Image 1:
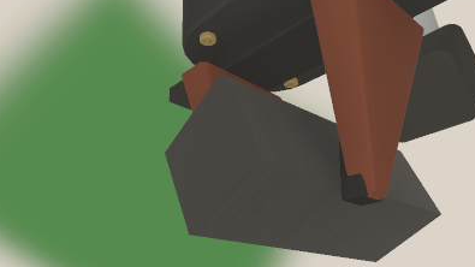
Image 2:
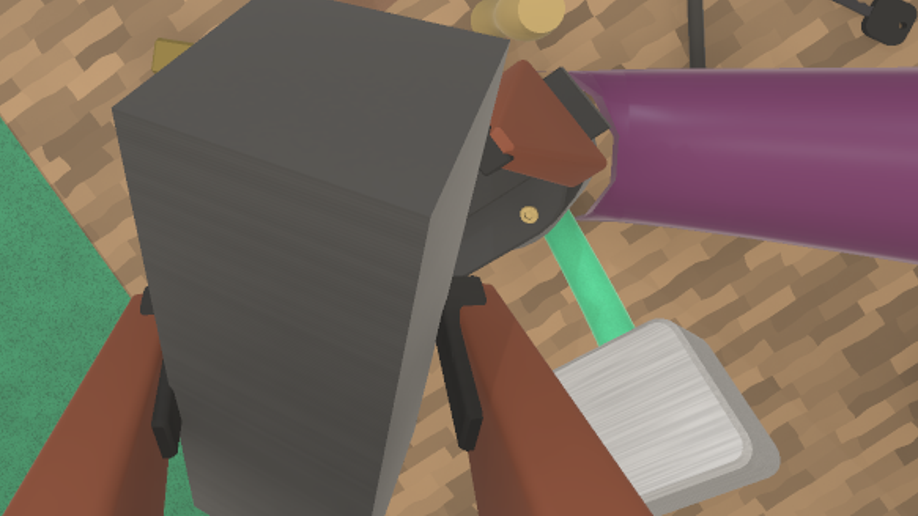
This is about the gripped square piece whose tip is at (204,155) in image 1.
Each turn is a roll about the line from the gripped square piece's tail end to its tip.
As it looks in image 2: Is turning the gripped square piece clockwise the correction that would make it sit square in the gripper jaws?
no
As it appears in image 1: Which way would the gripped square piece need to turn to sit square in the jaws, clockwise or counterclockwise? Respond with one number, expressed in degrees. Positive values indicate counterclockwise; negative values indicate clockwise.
-27.2
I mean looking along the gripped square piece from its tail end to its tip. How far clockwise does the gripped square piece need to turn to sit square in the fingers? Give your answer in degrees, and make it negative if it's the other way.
-27.2
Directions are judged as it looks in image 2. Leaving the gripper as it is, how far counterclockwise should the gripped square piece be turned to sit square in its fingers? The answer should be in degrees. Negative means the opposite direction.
27.2
